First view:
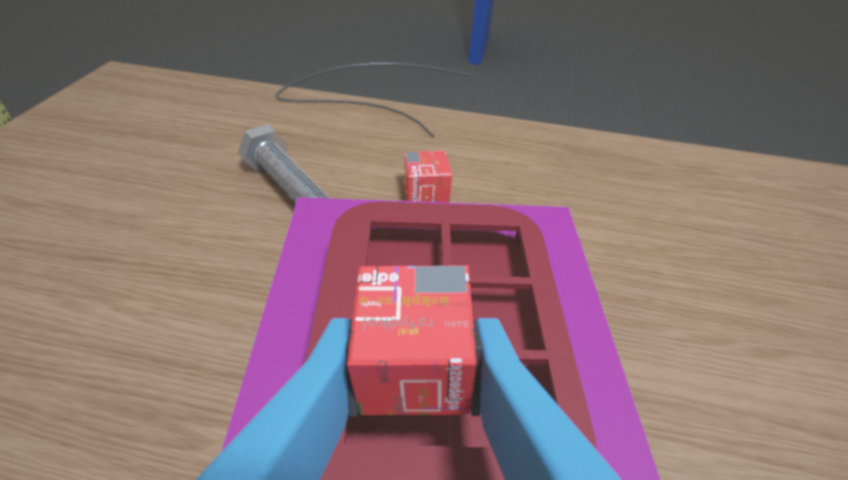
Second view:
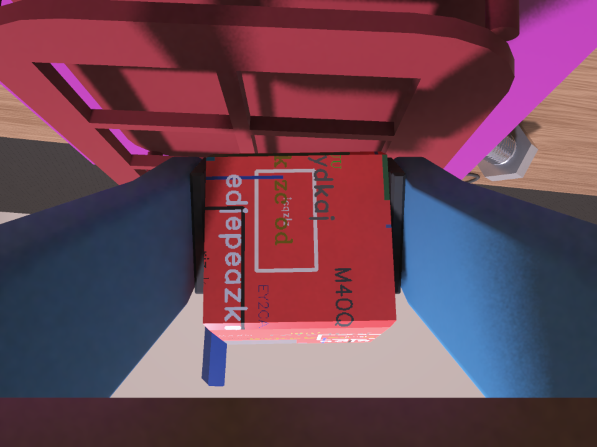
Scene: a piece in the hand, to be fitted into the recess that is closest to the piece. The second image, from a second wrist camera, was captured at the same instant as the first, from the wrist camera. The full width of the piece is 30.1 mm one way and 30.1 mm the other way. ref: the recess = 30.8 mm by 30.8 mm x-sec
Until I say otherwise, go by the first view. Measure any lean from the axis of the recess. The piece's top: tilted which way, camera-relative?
Toward the camera.
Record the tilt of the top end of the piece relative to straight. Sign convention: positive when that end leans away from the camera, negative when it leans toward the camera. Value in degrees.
-5°
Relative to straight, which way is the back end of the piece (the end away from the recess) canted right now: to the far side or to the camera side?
Camera side
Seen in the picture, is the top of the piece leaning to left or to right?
left
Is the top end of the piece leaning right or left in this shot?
Left.
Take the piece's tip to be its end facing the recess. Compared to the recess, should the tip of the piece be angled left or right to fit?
Left.
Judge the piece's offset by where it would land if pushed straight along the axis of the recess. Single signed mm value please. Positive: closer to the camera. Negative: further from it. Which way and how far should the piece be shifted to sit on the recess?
2.1
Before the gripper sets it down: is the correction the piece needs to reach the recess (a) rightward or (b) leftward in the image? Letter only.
b
